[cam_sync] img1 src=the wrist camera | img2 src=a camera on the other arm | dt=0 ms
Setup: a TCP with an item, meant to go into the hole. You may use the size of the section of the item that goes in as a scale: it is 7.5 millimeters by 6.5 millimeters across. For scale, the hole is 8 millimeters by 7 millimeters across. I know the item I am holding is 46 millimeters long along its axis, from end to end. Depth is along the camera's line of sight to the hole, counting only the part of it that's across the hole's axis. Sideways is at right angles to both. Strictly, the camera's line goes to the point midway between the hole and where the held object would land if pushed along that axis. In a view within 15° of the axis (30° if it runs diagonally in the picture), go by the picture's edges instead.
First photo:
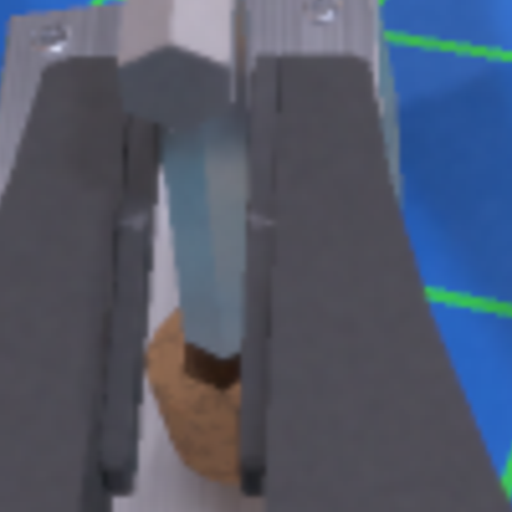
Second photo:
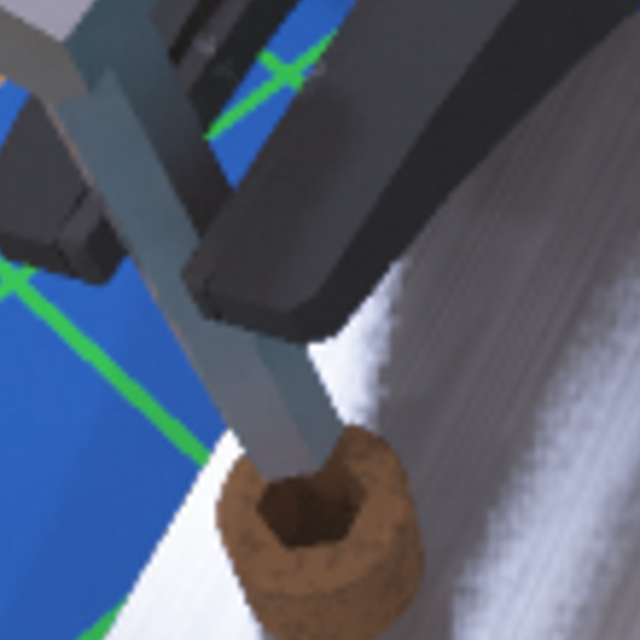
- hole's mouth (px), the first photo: (224, 351)
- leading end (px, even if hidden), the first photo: (225, 324)
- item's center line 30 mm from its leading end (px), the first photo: (200, 58)
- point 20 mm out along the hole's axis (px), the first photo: (174, 197)
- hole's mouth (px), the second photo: (311, 500)
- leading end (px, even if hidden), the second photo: (293, 439)
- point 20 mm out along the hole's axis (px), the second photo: (263, 348)
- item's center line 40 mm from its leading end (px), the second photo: (80, 33)
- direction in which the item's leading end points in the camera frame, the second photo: [0.15, 0.60, 0.79]
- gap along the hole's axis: 5.6 mm
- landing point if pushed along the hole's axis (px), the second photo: (305, 478)
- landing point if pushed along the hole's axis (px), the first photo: (238, 364)
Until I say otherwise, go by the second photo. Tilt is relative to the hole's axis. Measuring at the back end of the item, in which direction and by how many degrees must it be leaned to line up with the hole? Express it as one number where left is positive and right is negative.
-6°
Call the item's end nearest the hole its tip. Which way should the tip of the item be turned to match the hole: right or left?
Left
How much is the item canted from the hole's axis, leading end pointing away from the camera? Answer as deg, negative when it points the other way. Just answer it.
-5
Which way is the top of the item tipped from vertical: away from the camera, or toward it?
away
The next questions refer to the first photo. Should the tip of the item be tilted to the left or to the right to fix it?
The tip should be tilted to the right.
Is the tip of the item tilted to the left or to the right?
The tip is tilted to the left.
